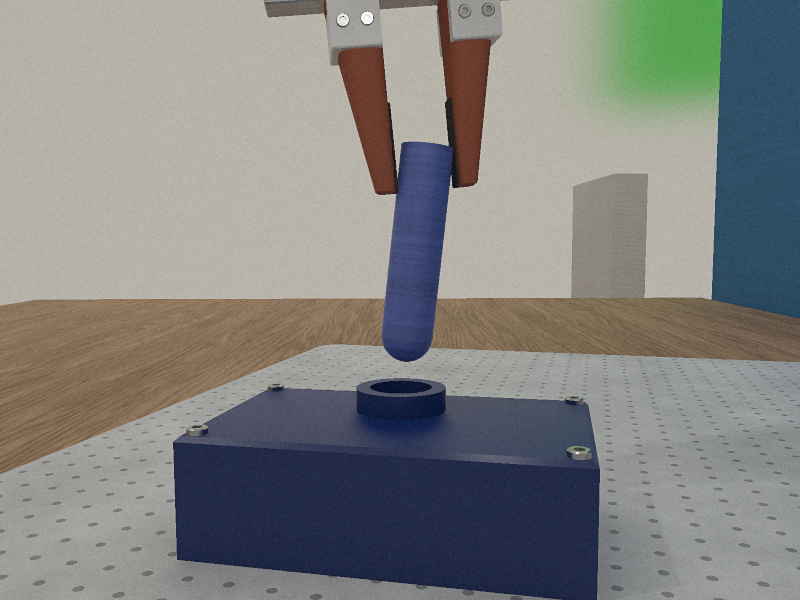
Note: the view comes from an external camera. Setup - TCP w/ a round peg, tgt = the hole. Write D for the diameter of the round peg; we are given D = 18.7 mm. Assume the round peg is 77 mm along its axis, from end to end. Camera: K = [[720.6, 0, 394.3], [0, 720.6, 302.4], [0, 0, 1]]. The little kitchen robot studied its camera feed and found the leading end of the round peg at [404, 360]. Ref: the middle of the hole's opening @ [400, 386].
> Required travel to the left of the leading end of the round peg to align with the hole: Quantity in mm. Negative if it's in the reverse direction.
1

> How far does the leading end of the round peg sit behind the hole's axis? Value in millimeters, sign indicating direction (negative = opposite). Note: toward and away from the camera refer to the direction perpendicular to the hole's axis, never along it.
-2

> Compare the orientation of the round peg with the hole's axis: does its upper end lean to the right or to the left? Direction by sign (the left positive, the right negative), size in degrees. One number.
-6
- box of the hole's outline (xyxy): [370, 380, 431, 393]
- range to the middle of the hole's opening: 26.5 cm
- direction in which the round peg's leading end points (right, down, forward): [-0.11, 0.99, 0.07]
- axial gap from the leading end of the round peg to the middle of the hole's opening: 10 mm
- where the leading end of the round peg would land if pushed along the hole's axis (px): [404, 387]
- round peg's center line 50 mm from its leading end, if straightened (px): [403, 221]
